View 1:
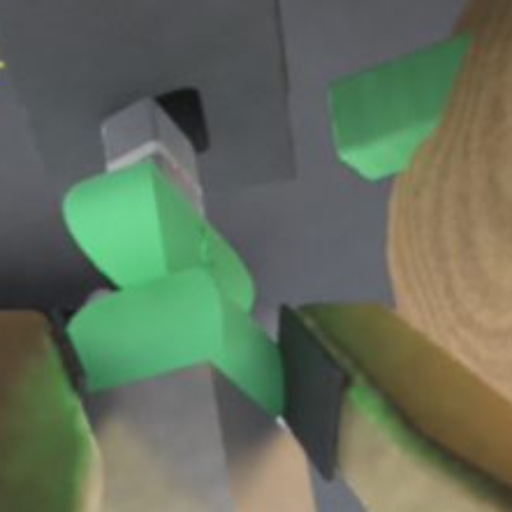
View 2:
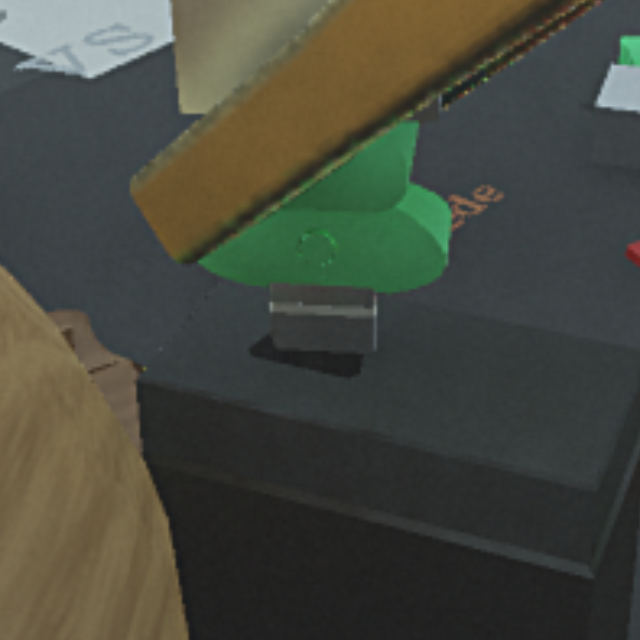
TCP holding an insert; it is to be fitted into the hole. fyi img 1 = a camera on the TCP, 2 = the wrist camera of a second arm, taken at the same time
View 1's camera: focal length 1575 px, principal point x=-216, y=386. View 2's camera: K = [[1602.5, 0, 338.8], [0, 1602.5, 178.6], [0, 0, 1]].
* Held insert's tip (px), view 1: x=144, y=130
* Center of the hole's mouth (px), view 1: x=166, y=126
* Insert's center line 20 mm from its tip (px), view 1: x=176, y=331
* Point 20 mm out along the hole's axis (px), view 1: x=189, y=328
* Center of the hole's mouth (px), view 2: x=312, y=348
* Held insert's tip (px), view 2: x=327, y=335
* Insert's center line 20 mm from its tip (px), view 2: x=320, y=164
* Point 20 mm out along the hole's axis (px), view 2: x=307, y=172
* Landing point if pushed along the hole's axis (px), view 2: x=327, y=339
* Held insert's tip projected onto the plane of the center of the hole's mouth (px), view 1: x=143, y=125
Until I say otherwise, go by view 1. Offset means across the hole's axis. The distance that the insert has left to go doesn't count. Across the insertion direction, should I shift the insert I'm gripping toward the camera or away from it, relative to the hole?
I should shift it away from the camera.
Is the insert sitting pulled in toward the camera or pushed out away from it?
Pulled in toward the camera, 0.7 mm.
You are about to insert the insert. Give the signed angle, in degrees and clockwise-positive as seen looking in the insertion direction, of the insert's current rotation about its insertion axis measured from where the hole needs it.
-14°
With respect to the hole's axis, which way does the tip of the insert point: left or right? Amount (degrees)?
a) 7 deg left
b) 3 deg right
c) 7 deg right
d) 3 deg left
d
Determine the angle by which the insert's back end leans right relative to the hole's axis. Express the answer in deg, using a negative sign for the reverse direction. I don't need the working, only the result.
3
